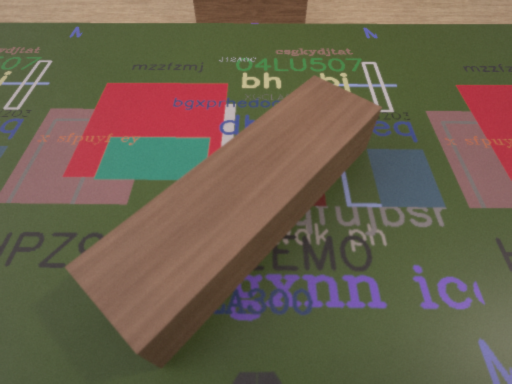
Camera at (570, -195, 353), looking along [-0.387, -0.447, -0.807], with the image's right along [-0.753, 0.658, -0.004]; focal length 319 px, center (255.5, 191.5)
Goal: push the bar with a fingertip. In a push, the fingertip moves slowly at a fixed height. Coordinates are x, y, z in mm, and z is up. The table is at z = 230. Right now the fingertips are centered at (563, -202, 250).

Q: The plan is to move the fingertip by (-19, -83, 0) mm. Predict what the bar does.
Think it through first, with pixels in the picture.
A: The push goes from (257, 381) to (160, 173).
In the picture, it goes mostly up.
The center of mass is at (252, 193). Projected to the push's height, it's at (252, 183).
The push's line passes left of the center of mass.
Pushing up, left of the center of mass, turns it clockwise.
Answer: It slides, and turns clockwise by about 40° (seen from above).
